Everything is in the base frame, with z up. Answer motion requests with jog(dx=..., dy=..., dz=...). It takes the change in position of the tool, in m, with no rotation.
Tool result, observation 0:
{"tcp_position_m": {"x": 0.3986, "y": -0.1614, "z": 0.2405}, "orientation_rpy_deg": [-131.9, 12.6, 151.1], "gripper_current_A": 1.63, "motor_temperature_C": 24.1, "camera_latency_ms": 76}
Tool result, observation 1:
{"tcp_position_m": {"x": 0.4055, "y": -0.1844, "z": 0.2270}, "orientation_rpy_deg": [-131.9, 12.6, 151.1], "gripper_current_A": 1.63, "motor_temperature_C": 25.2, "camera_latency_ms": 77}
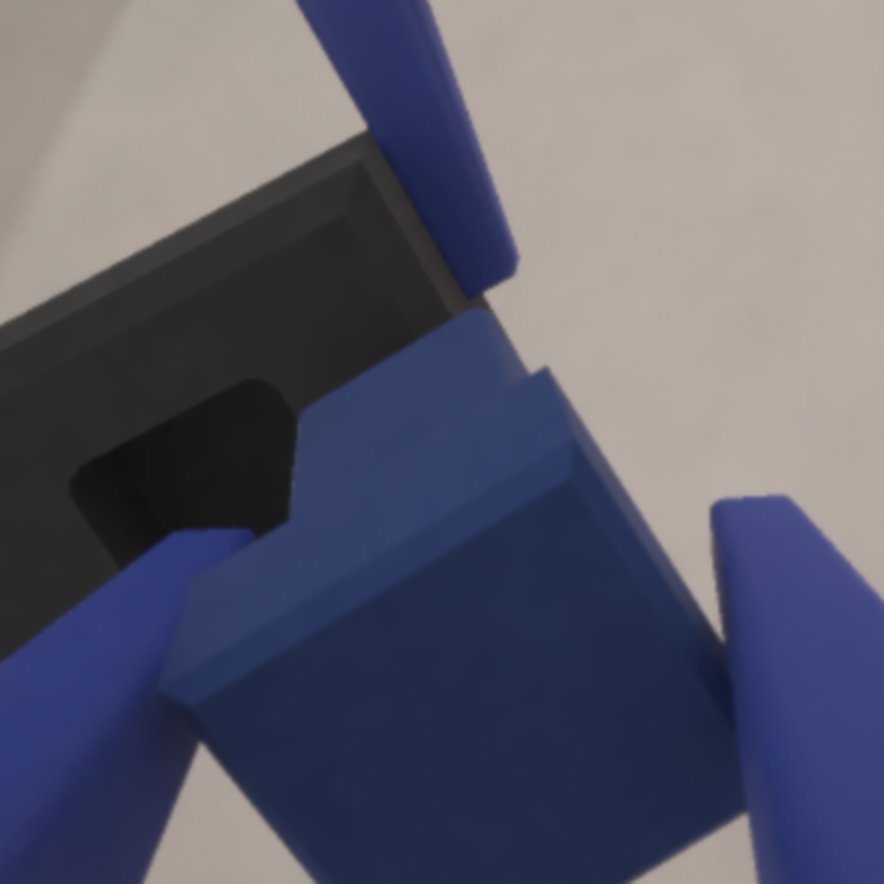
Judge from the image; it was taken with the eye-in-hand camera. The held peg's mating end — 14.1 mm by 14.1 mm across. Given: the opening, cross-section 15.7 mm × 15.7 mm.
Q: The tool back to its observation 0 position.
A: jog(dx=-0.0069, dy=0.0230, dz=0.0135)
